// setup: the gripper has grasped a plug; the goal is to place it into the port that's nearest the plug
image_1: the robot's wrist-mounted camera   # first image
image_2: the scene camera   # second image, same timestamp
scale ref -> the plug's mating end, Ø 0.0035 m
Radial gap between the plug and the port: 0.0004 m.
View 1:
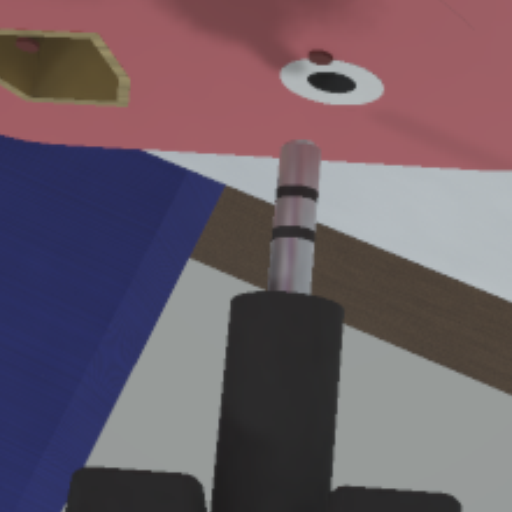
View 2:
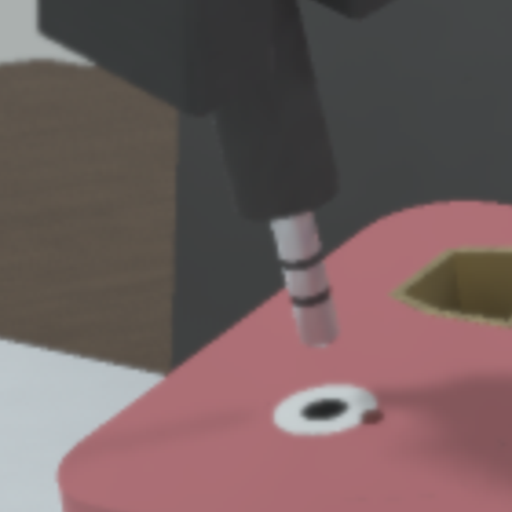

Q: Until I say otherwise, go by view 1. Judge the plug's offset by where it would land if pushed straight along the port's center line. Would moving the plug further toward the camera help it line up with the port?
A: Yes

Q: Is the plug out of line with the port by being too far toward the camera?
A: No

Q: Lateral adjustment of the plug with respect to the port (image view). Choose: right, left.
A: Right

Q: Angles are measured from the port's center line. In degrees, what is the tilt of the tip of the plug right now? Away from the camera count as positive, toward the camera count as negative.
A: -2°

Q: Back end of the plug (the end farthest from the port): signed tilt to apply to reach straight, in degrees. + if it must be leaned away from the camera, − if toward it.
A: -2°

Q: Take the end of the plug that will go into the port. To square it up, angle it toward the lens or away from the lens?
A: Away from the lens

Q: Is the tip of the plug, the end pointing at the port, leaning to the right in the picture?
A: No

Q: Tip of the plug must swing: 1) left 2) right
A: 2

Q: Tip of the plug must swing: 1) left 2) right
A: 2
